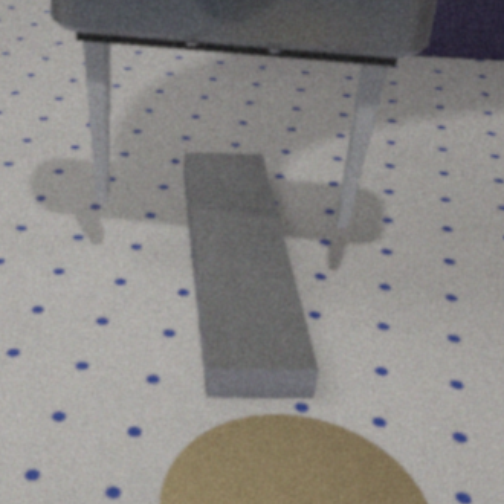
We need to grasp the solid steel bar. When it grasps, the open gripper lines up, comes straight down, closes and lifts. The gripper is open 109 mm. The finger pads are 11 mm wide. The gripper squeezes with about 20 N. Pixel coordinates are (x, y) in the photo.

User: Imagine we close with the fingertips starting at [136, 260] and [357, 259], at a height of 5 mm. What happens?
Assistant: It's held firmly, and lifts cleanly.
